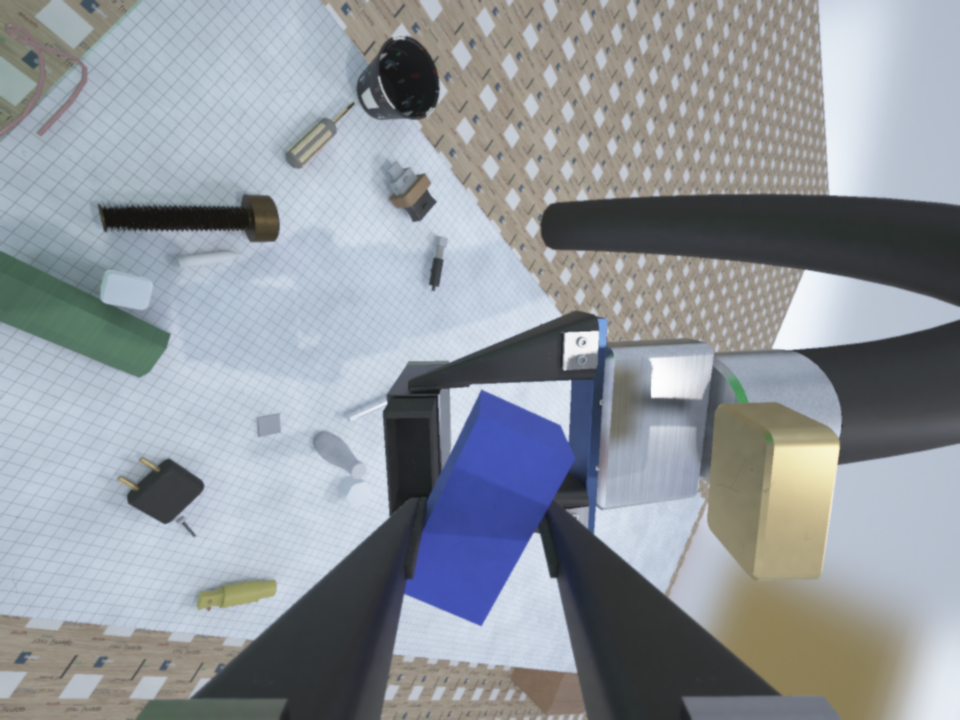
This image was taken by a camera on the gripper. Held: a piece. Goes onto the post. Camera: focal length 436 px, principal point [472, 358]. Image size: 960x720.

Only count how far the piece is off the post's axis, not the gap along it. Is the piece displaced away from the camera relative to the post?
No
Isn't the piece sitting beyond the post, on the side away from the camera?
No
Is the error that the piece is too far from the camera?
No
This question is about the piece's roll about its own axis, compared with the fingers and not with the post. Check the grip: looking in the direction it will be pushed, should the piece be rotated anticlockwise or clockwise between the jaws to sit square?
It should be rotated anticlockwise between the jaws.
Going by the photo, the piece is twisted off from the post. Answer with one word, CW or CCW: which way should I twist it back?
CCW
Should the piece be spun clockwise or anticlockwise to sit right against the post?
anticlockwise
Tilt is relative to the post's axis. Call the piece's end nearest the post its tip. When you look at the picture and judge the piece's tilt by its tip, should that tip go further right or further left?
The tip should go further left.
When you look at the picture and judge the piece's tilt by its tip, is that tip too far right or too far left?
The tip is too far right.
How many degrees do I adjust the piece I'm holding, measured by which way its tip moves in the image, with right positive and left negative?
-2°
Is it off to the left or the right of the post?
right
